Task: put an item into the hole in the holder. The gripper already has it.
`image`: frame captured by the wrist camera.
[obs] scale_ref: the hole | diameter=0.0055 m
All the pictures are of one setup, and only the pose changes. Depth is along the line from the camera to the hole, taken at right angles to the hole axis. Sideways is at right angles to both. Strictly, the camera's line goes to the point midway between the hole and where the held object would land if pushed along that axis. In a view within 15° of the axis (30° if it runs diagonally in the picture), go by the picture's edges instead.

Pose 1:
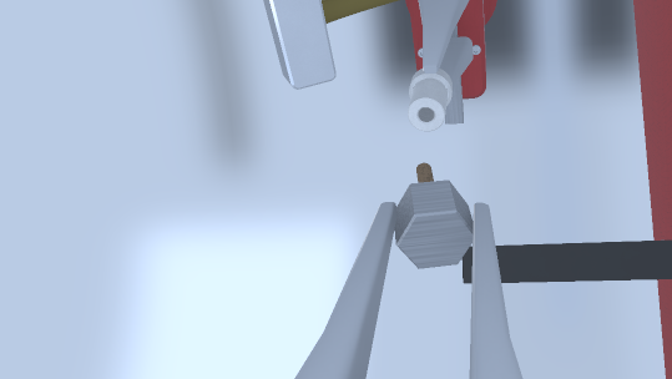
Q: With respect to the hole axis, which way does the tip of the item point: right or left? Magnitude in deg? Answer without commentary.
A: 11° left
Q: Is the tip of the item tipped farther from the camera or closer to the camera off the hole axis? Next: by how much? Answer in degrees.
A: 3° farther
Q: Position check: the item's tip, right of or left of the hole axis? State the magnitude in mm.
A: 2.2 mm right
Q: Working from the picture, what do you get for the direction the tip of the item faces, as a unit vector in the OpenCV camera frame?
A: [-0.14, -0.53, 0.84]

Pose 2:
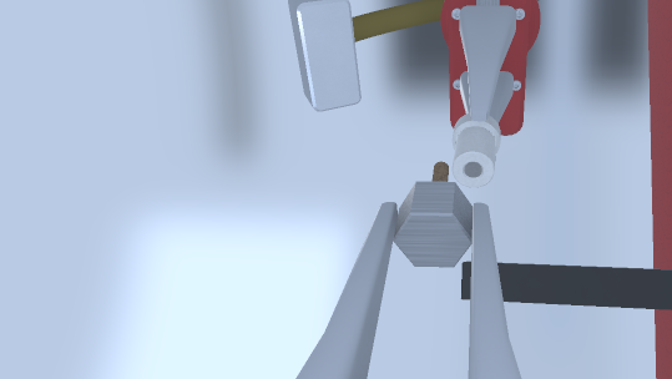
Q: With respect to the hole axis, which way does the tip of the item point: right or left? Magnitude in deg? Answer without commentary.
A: 2° left
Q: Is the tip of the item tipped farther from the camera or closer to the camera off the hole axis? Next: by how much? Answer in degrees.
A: 1° closer
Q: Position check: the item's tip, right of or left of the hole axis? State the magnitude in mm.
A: 9.2 mm left
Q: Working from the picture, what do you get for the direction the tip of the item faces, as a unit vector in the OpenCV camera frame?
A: [0.05, -0.54, 0.84]

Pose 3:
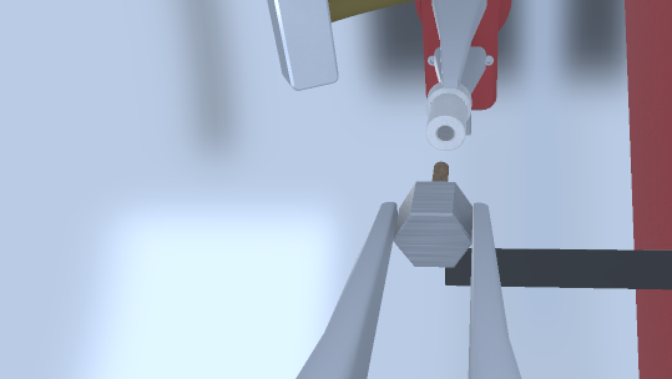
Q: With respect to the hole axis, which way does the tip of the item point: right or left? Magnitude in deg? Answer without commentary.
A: 0°
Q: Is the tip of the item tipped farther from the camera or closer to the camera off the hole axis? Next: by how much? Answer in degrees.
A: 0°
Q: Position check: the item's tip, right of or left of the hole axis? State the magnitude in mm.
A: 0.0 mm
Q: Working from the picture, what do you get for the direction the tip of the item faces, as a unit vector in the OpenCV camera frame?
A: [0.05, -0.54, 0.84]

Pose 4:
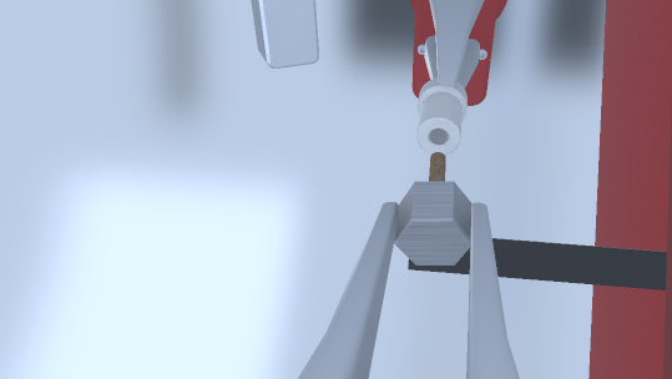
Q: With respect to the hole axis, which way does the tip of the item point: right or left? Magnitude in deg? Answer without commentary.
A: 2° left
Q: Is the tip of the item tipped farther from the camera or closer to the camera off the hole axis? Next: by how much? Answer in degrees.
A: 6° closer
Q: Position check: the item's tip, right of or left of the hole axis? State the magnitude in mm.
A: 0.5 mm right
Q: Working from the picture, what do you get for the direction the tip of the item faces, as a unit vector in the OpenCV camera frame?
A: [0.01, -0.65, 0.76]

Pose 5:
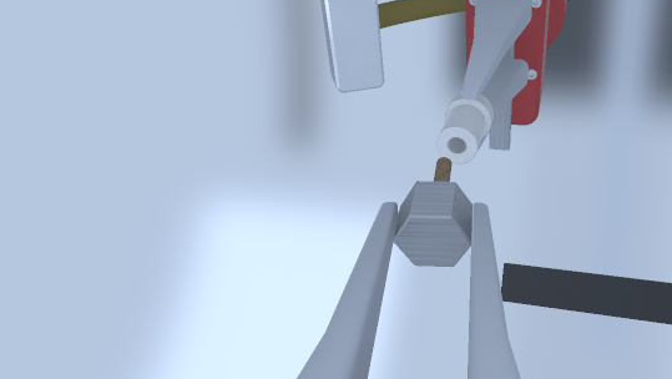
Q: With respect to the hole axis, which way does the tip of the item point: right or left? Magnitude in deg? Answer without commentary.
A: 9° left
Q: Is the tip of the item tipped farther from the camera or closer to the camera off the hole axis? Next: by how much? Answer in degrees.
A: 2° closer
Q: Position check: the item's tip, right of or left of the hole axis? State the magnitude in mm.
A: 1.4 mm left
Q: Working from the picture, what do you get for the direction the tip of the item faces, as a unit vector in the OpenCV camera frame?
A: [0.08, -0.59, 0.80]

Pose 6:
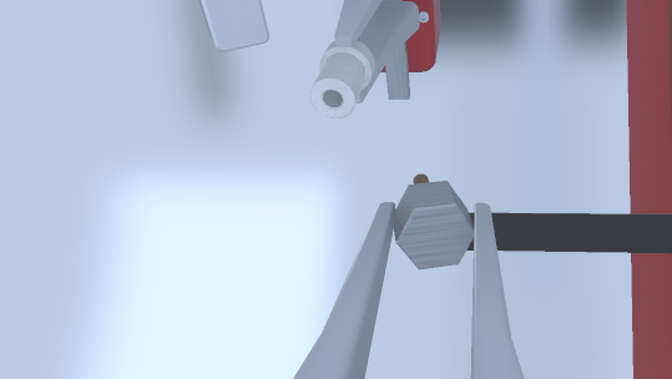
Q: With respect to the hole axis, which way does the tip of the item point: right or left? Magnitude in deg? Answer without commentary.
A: 8° left
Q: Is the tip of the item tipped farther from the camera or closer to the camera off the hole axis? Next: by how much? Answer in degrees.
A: 16° farther
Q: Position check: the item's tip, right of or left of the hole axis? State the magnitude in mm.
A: 29.7 mm right
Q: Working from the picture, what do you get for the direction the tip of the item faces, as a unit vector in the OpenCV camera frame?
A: [-0.17, -0.40, 0.90]

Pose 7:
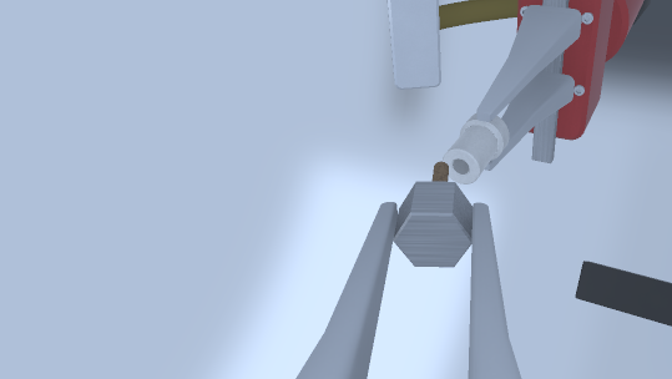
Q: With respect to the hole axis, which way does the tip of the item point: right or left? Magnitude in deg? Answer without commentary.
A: 18° left
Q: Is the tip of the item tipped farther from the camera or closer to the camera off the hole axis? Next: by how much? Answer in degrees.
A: 12° farther
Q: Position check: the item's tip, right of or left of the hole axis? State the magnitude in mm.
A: 4.2 mm left
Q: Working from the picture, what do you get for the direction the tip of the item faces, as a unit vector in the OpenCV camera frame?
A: [0.05, -0.54, 0.84]

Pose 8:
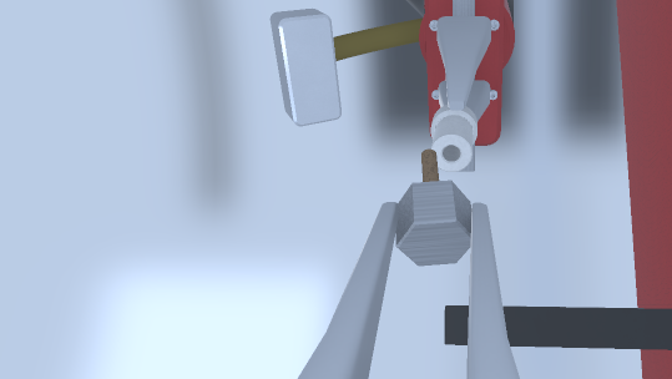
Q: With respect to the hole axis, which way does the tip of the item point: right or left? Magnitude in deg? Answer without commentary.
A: 10° left
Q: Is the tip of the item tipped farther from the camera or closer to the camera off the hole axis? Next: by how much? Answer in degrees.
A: 16° closer
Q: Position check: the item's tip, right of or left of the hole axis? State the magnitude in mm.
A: 6.5 mm left
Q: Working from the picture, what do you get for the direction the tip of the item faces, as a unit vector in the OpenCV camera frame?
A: [-0.09, -0.68, 0.72]
